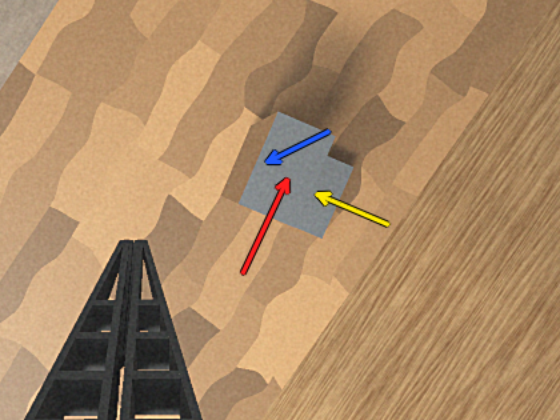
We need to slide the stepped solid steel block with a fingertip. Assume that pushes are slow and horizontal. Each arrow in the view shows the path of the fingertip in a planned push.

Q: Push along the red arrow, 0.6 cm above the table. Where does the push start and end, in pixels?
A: From [243, 272] to [287, 180]

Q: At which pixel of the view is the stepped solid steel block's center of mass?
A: [276, 173]

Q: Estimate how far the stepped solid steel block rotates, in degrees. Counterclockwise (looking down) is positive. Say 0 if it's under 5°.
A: 33
